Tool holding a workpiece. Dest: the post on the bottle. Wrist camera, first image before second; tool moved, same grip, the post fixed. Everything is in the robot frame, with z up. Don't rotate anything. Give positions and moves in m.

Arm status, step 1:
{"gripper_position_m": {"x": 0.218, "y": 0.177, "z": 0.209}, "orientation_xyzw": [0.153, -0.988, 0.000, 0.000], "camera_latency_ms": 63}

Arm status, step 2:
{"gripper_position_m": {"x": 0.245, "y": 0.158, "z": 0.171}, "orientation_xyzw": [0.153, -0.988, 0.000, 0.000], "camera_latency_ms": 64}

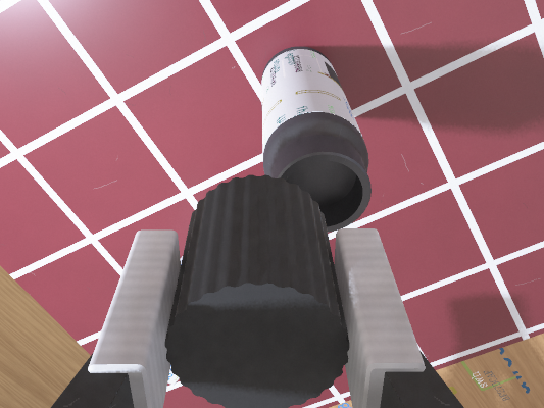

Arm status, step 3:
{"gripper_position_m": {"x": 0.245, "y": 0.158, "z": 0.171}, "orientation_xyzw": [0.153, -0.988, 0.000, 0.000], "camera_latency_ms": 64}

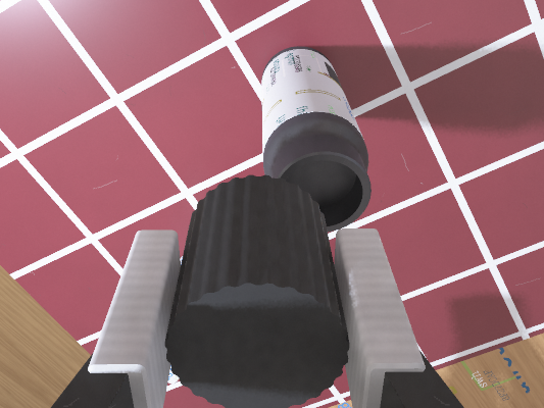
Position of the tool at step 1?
{"x": 0.218, "y": 0.177, "z": 0.209}

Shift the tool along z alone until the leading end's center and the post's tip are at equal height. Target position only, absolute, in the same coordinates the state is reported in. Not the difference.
{"x": 0.245, "y": 0.158, "z": 0.157}

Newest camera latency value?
64 ms
